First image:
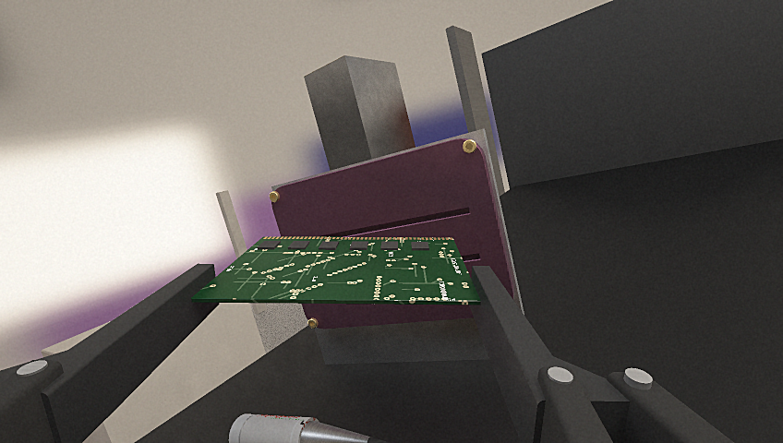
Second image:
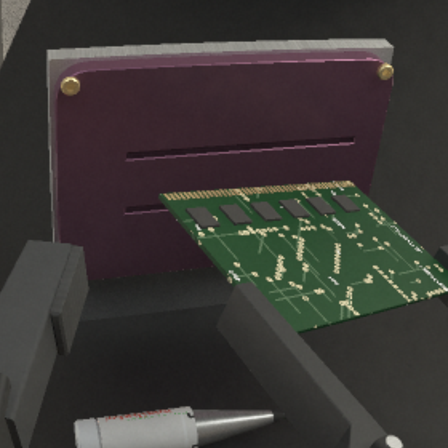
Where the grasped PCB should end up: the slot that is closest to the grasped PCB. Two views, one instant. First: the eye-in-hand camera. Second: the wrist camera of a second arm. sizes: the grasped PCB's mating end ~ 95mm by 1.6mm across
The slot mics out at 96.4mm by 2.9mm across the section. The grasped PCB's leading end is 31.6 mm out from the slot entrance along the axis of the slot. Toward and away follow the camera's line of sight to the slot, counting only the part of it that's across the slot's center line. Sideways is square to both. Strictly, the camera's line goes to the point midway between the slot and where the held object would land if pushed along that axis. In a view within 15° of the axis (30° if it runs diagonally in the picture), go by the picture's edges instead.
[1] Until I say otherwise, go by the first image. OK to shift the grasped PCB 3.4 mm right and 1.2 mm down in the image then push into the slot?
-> Not yet. Swing the grasped PCB's back end 19 degrees left, pivoting on its leading end. Turn it 16 degrees counterclockwise, as seen from its back end. Then make that move, and slide it straight in.
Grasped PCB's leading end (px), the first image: (357,238)
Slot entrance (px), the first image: (386,226)
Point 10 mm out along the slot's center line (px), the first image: (380,230)
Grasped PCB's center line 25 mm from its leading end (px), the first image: (351,255)
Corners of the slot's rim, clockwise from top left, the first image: (318,236), (466,208), (467,213), (319,241)
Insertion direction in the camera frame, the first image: [0.35, -0.23, 0.91]
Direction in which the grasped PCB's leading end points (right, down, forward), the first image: [0.02, -0.26, 0.96]
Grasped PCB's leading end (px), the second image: (264,187)
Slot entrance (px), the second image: (245,147)
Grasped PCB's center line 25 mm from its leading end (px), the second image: (305,229)
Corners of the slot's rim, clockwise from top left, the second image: (129,153), (352,137), (351,143), (129,159)
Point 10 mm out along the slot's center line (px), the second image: (253,161)
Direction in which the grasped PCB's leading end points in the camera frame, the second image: [-0.57, -0.58, 0.58]
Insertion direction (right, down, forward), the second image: [-0.31, -0.54, 0.78]
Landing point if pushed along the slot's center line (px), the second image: (239,143)
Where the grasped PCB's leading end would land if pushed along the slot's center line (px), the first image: (381,223)
